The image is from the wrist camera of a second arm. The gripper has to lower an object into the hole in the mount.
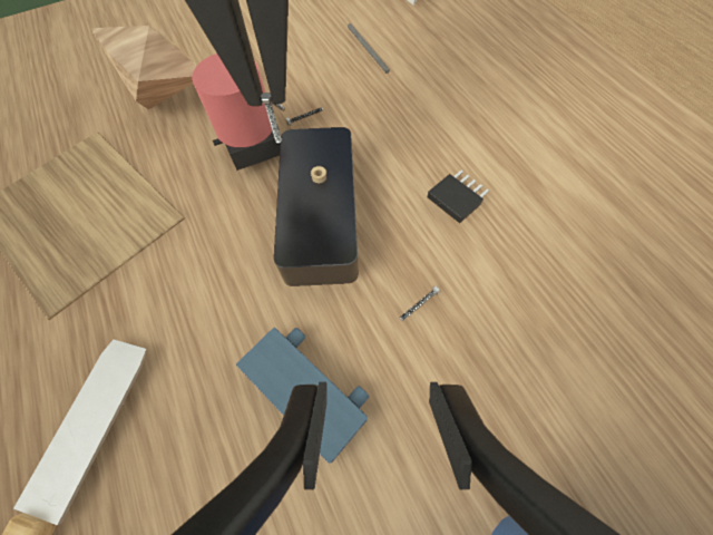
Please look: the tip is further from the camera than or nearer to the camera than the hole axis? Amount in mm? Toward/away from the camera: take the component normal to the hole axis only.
Further, 7 mm

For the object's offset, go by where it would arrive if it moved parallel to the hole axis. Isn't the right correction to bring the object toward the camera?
Yes

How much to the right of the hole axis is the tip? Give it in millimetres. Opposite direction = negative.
-17

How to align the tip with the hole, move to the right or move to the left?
Right

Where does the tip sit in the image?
(278, 140)

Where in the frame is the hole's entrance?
(318, 172)

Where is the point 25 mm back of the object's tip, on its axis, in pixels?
(266, 98)

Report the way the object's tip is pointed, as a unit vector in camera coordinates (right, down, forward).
[0.02, 0.44, 0.90]

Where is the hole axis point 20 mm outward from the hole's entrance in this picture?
(313, 145)

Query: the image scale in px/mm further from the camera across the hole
1.4

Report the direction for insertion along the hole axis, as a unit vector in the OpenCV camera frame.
[0.02, 0.44, 0.90]

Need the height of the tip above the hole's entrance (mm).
21 mm

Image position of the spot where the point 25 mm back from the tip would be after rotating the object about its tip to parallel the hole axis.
(266, 98)

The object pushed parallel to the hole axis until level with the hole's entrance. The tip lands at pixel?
(286, 168)
